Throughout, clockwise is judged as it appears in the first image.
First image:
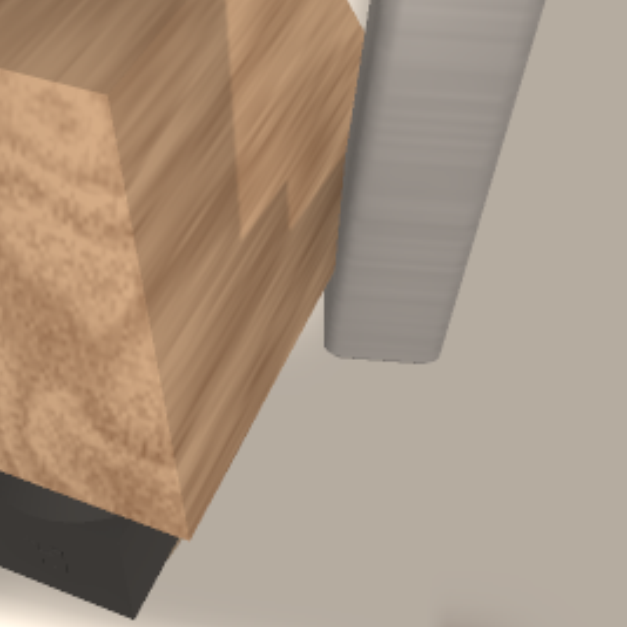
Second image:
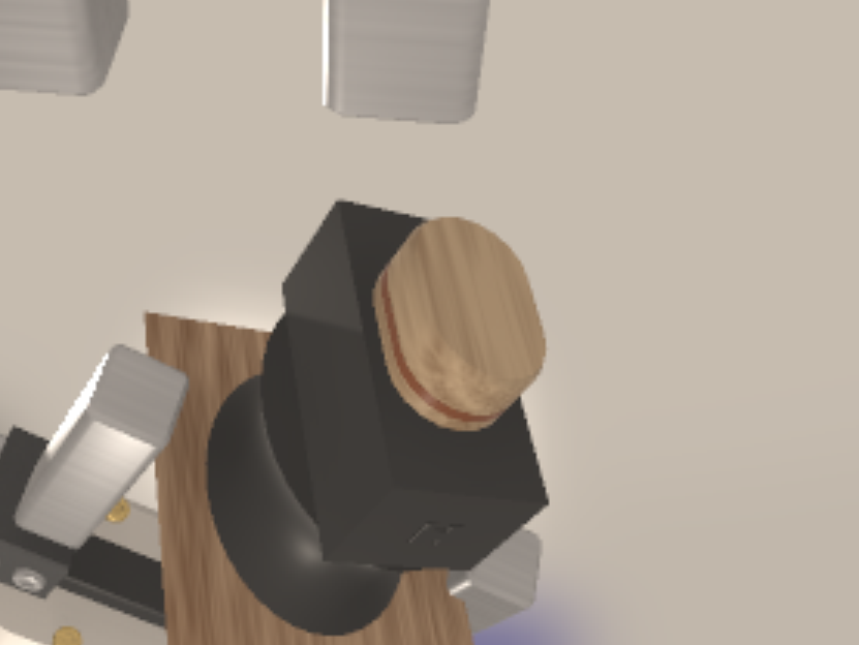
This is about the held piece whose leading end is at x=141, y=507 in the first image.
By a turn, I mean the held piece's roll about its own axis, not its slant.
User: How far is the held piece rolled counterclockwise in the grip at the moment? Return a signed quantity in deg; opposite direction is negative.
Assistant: -19.2
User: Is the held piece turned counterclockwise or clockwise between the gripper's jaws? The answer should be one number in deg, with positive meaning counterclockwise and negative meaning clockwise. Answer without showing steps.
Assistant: -19.2
